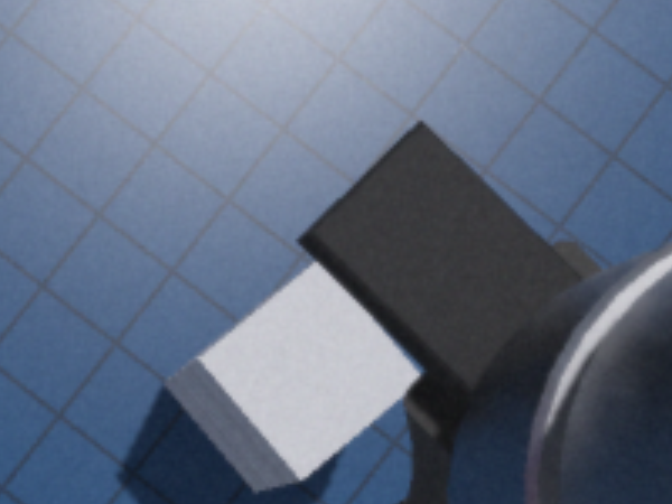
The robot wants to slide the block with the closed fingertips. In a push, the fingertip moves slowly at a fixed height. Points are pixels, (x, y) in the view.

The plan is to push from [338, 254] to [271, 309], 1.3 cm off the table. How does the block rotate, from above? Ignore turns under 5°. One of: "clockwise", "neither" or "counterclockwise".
counterclockwise
